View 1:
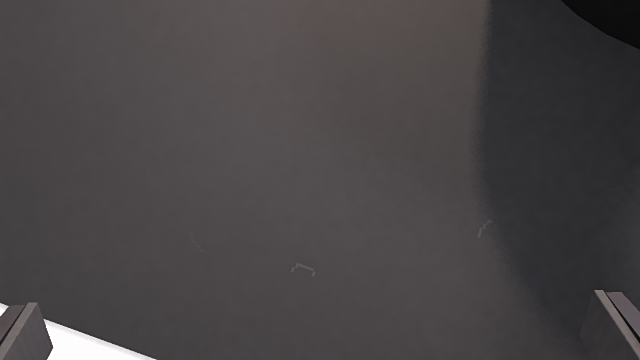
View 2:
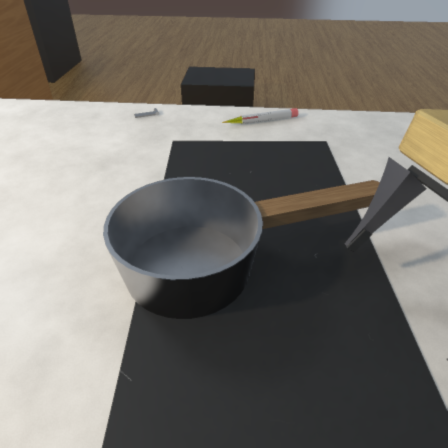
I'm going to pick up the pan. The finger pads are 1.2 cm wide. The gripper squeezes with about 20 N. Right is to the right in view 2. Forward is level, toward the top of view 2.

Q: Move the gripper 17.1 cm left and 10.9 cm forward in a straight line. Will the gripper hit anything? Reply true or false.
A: true
